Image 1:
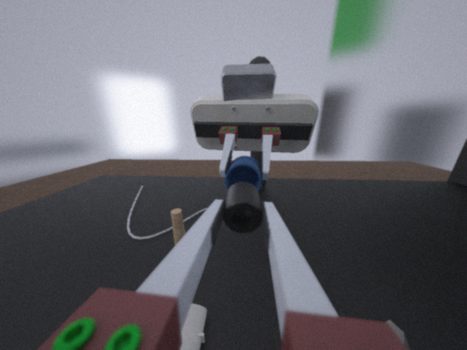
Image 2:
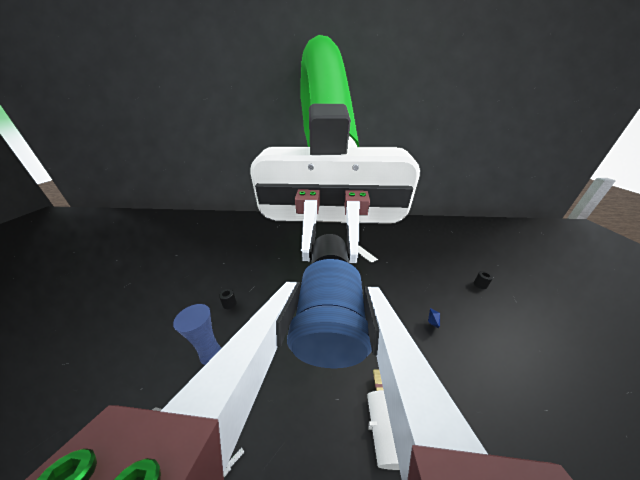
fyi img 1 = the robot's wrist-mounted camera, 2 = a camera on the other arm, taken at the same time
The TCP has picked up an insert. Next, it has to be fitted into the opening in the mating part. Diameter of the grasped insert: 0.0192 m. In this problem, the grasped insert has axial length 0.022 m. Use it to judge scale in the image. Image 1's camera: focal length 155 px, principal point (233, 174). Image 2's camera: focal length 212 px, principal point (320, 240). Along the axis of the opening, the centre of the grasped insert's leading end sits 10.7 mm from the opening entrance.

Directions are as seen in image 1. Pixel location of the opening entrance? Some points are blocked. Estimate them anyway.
(242, 181)
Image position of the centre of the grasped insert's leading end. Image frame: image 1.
(242, 195)
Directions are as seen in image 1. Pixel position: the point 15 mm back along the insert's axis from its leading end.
(242, 210)
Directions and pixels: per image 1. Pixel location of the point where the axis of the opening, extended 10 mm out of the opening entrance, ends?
(242, 186)
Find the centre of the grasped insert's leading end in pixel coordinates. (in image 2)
(330, 271)
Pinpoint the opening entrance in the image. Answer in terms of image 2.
(331, 279)
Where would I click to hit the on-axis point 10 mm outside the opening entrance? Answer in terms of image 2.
(332, 263)
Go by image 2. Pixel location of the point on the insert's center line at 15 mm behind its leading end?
(329, 254)
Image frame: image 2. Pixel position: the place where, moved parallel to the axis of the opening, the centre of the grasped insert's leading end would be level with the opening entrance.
(329, 288)
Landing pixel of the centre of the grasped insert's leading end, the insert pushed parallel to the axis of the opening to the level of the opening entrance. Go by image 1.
(243, 190)
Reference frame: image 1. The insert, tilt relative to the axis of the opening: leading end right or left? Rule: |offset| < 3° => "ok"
Left
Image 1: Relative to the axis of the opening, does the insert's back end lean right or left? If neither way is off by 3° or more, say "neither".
Right
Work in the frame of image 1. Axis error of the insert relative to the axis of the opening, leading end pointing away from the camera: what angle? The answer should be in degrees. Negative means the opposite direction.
-8.1
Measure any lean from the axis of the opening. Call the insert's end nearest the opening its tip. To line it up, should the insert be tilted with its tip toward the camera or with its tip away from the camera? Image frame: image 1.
Tilt it 8.1° with its tip away from the camera.
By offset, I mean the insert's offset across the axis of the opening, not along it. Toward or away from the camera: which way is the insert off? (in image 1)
Away from the camera
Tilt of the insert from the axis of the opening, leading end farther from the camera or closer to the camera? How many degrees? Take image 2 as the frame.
8.5° closer
